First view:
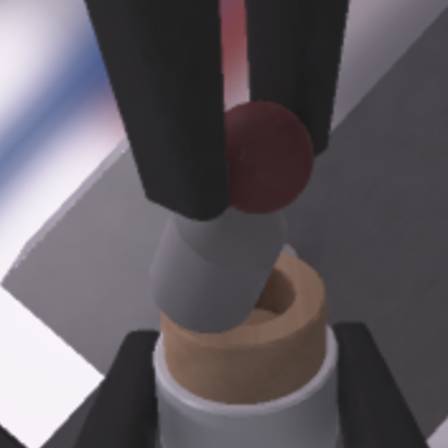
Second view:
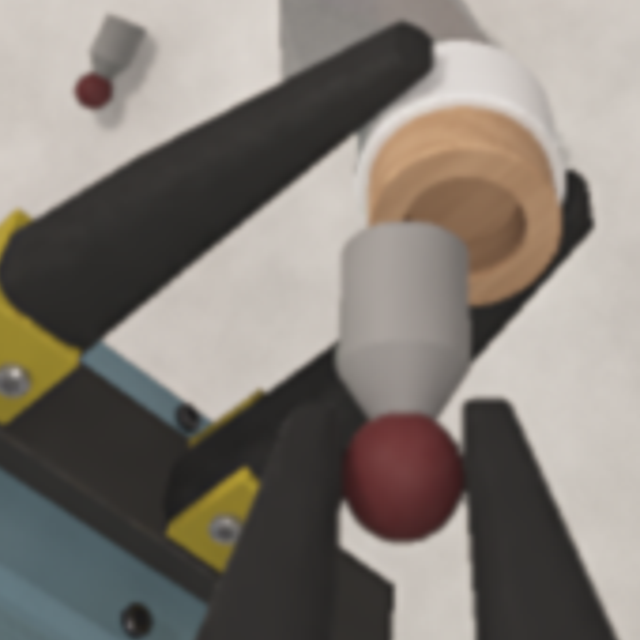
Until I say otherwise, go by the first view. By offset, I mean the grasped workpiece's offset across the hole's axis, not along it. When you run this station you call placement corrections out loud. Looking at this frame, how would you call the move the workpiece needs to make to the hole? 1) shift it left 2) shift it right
2

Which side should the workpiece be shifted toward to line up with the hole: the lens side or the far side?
the far side

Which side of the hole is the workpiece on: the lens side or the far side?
the lens side

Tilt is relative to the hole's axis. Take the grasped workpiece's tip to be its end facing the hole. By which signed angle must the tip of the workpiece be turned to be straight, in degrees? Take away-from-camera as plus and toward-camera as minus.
-21°

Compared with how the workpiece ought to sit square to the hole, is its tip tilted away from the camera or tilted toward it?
Away from the camera

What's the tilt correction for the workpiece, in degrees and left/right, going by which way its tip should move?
17° right

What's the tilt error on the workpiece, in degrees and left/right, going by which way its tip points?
17° left
